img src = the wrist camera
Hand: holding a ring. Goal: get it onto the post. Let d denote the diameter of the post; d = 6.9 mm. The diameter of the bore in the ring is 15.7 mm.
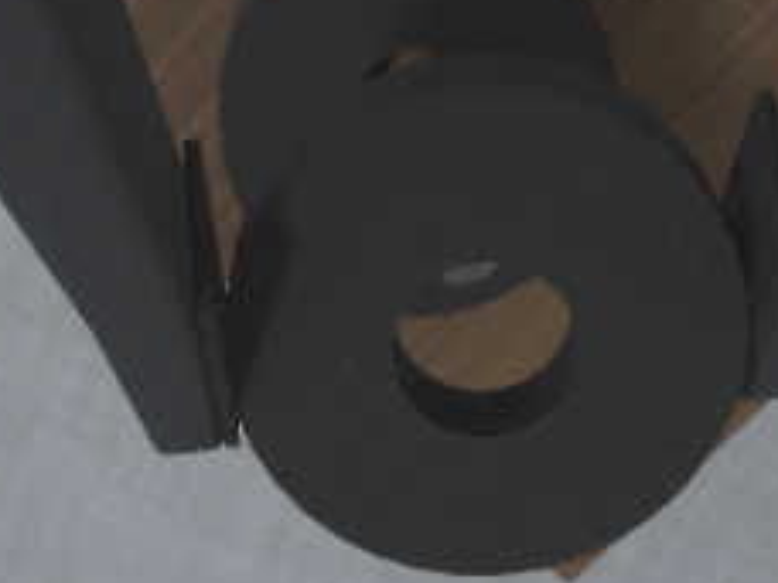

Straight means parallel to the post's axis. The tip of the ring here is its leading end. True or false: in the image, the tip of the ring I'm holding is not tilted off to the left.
True
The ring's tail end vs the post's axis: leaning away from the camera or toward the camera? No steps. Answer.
Away
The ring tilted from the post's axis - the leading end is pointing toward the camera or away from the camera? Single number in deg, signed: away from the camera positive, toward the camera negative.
-2.3
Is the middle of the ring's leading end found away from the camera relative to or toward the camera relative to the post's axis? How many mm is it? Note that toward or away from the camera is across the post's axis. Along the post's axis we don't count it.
Away, 2.6 mm
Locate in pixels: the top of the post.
(463, 247)
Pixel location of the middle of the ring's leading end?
(482, 308)
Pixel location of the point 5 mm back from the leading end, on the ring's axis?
(484, 333)
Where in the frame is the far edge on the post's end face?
(475, 282)
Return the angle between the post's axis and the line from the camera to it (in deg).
19.2°
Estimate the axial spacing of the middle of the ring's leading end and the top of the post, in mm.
8.7 mm
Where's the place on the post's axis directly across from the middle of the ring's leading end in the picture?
(474, 280)
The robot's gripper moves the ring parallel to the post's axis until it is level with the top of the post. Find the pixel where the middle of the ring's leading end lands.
(470, 275)
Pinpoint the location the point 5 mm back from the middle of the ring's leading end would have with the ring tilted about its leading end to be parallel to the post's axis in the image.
(489, 328)
